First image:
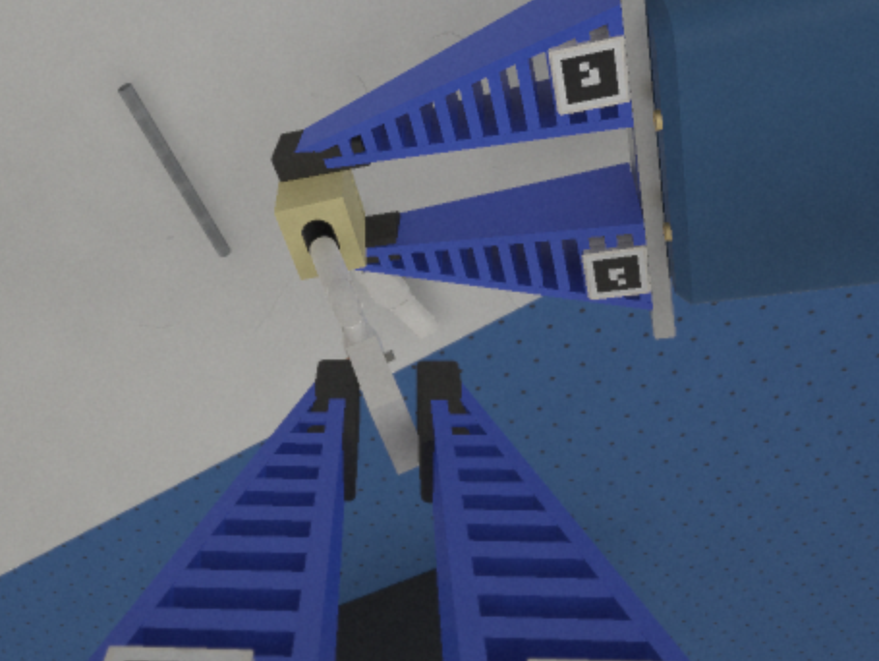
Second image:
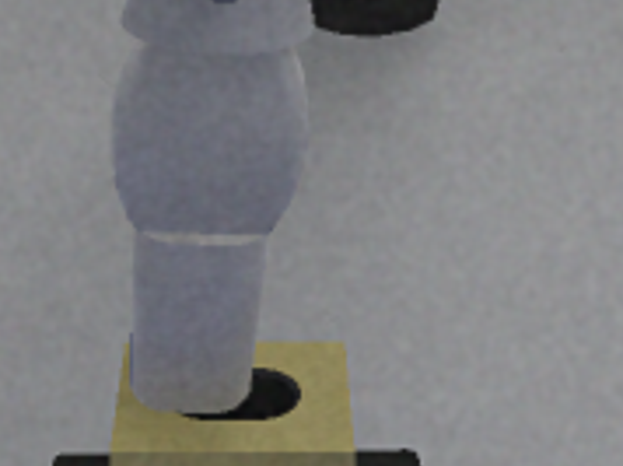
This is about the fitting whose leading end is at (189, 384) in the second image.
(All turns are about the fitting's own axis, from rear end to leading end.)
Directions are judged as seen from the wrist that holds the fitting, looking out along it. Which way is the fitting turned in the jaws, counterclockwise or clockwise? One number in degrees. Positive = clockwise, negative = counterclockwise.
-18
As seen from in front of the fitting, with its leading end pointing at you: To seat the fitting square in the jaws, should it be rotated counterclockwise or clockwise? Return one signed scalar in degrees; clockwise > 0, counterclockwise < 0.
-18
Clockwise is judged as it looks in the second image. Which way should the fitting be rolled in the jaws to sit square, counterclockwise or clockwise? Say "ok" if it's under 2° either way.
clockwise
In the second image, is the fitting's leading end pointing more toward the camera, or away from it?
away
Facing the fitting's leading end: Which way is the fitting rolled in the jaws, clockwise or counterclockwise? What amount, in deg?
18° clockwise
